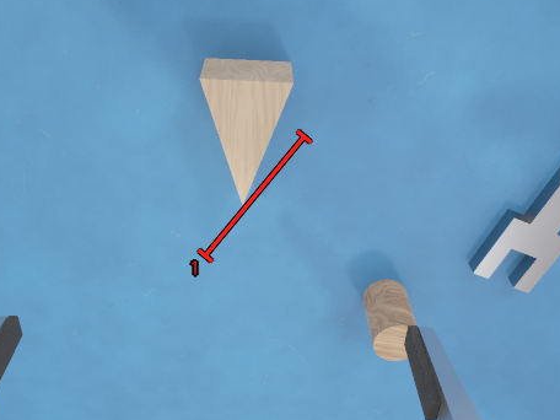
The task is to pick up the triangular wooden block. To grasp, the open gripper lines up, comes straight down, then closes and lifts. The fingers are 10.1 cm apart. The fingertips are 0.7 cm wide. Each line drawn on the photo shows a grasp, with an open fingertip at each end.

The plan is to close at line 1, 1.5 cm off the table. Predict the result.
The fingers miss it, and close on air.
